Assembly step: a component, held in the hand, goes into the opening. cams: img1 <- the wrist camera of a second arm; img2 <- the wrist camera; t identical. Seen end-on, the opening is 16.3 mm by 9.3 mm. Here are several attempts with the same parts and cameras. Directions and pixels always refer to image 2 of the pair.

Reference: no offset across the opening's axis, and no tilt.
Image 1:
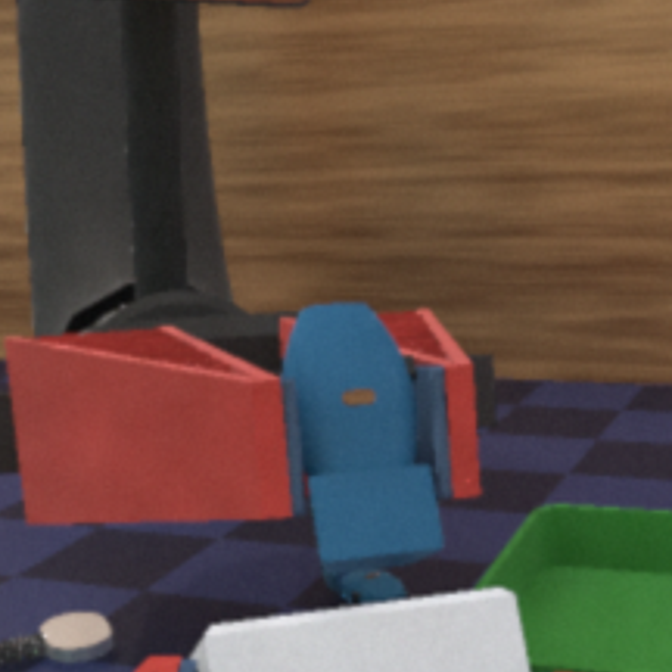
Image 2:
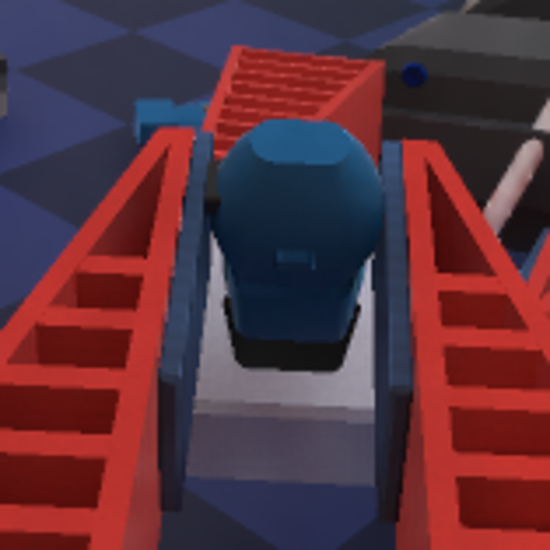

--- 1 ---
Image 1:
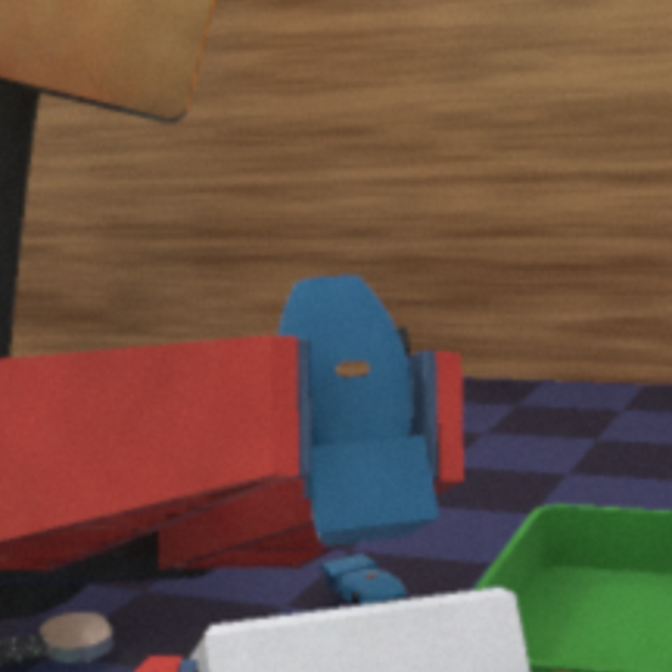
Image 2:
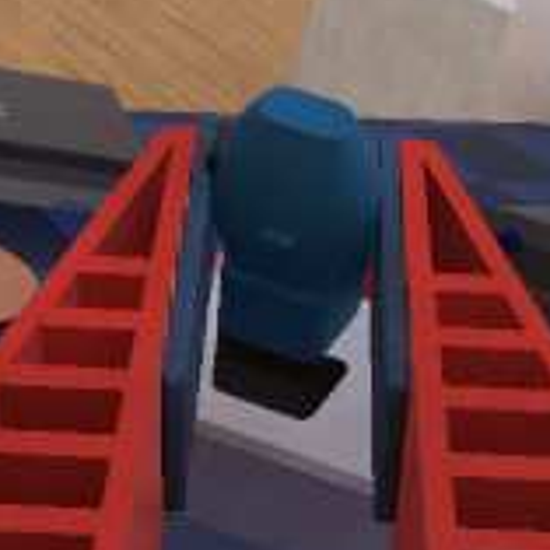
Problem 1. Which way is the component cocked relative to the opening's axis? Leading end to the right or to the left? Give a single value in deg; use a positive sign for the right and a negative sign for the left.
0
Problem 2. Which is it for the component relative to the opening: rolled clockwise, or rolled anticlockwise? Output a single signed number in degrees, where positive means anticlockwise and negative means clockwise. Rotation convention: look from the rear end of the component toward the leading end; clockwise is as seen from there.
0
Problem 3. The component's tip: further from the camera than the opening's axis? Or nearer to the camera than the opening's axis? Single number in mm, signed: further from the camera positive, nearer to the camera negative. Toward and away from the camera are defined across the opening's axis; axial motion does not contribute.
0.0
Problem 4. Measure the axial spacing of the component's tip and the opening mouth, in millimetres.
11.3

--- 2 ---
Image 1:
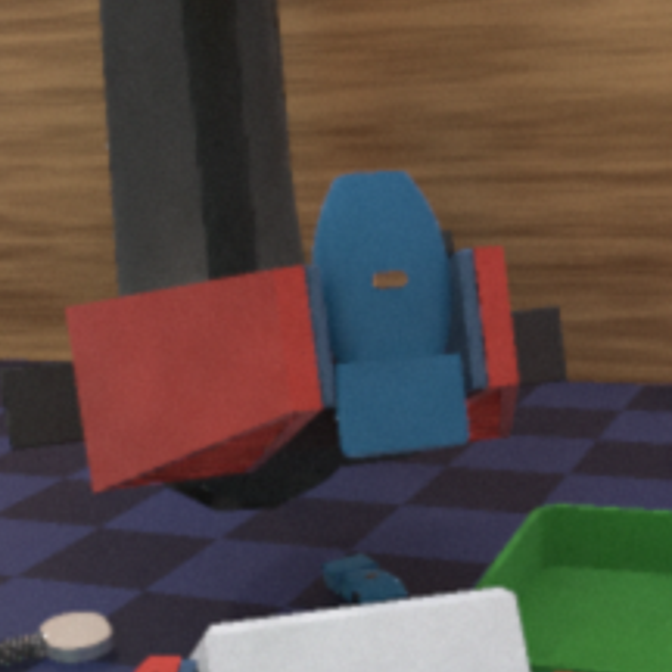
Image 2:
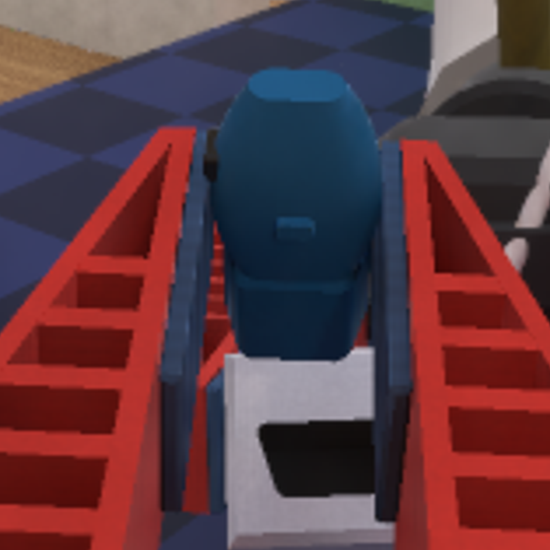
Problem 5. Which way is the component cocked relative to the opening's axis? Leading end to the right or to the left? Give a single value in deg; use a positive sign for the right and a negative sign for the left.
2
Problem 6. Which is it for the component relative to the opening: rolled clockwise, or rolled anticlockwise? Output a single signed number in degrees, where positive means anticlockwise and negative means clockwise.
-5
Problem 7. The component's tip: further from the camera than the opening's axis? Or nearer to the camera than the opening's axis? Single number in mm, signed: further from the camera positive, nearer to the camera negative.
5.3
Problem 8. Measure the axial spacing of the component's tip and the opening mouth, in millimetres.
20.1

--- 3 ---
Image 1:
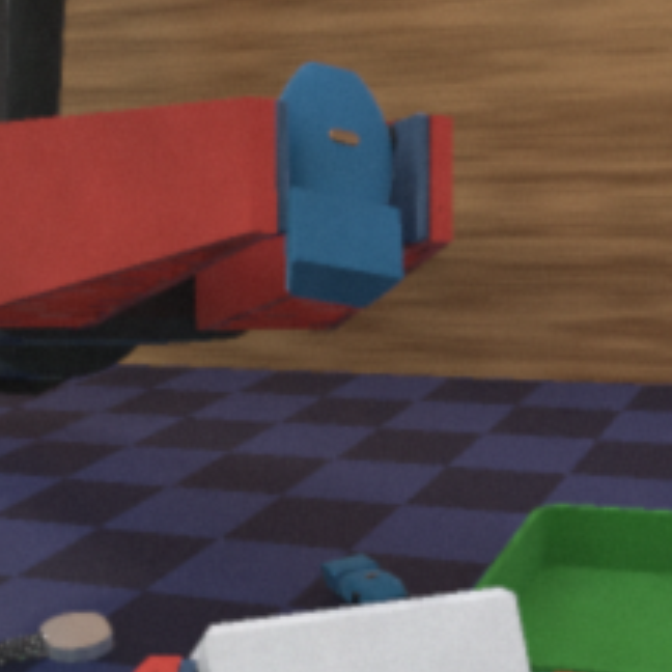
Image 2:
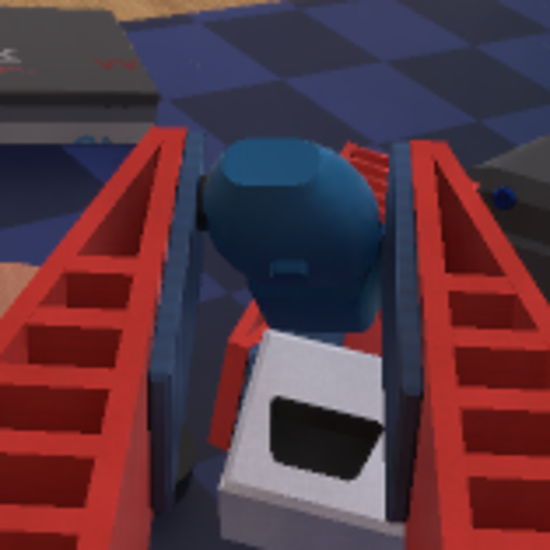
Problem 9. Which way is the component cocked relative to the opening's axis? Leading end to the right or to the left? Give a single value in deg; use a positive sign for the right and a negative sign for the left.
10
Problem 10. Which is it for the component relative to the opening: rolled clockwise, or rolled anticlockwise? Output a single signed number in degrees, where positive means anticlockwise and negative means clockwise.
9
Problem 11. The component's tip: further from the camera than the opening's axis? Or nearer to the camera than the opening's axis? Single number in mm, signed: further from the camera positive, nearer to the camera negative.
-0.8
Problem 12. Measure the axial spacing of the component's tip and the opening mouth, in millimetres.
45.7

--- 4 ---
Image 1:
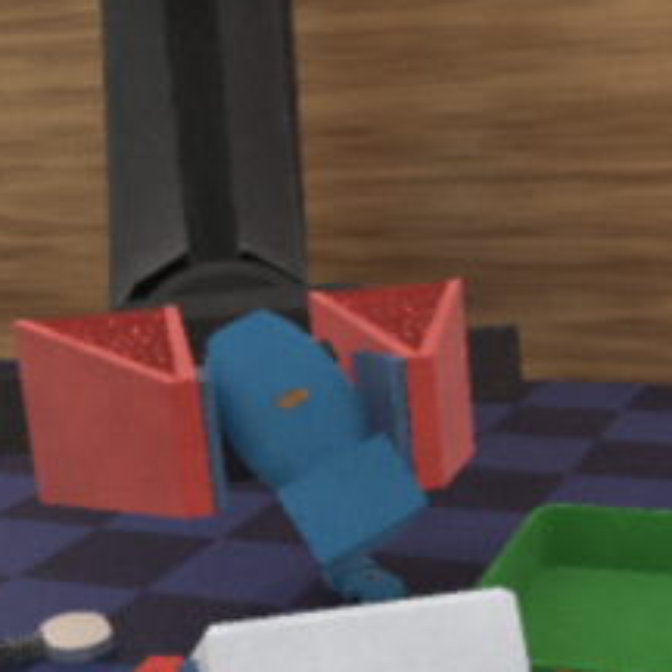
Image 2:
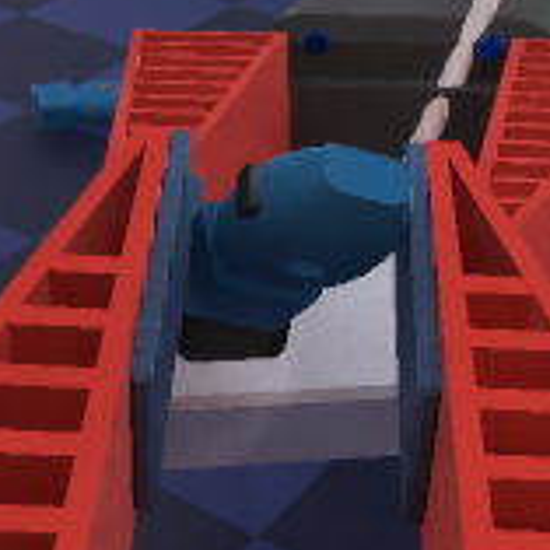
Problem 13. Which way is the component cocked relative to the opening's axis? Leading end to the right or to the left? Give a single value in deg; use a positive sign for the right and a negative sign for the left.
-22
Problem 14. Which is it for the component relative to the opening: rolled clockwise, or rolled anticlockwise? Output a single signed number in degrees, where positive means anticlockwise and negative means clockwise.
-7
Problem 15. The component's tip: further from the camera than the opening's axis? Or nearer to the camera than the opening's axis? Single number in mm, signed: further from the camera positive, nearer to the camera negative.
0.1
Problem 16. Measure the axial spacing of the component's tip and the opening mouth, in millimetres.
10.0

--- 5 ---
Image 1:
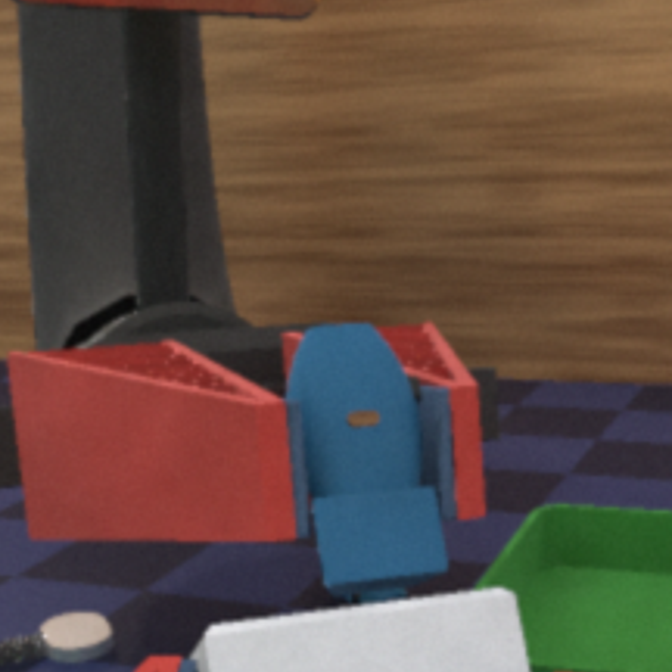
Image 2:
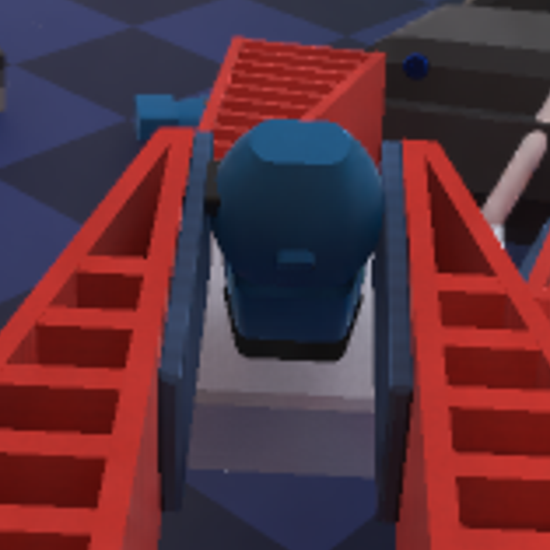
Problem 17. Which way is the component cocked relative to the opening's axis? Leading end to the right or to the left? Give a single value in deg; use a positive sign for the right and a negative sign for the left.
0
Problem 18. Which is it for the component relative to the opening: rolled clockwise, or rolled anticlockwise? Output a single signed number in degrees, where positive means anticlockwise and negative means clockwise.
0
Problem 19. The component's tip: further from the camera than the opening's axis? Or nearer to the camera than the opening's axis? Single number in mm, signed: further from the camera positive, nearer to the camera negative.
0.0
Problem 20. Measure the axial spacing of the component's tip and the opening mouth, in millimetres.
4.6
